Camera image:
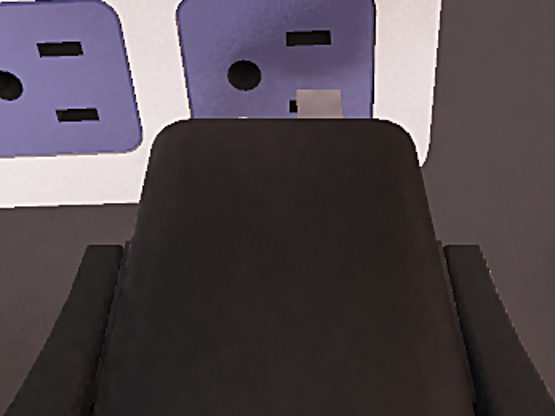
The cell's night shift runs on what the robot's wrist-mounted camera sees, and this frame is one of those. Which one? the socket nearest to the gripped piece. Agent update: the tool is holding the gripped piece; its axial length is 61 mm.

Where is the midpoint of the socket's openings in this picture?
[279, 74]
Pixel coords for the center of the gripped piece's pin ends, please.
[283, 127]
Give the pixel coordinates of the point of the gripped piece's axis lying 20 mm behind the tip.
[283, 214]
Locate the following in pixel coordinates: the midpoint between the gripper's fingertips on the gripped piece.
[283, 276]
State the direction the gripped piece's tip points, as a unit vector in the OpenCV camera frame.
[0.00, -0.67, 0.74]
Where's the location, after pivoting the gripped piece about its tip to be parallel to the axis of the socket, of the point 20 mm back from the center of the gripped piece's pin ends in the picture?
[282, 209]
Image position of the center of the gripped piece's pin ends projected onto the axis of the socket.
[277, 123]
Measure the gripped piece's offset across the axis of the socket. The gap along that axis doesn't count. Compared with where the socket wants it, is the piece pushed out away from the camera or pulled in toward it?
Pushed out
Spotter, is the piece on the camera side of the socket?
No
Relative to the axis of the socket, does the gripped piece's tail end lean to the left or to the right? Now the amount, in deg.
0.6 deg right
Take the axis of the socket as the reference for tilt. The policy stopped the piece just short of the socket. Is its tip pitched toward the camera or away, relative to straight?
Its tip is pitched toward the camera.
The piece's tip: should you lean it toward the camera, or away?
away
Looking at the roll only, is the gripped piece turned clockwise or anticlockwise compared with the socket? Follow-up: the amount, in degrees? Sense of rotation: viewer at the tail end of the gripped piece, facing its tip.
3.0 deg clockwise
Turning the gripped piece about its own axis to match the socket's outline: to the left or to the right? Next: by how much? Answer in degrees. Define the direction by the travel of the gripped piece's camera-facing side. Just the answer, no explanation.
3.0 deg left
